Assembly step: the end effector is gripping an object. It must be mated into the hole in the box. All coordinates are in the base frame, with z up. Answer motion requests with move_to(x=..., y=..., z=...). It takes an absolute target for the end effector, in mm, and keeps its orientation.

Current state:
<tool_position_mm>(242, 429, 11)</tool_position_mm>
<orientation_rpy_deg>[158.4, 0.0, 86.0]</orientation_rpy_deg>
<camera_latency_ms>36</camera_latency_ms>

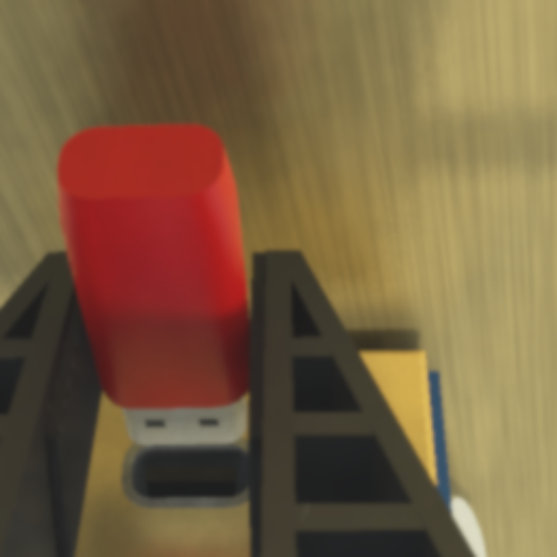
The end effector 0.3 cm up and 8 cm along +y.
move_to(x=242, y=509, z=14)
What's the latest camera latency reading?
36 ms
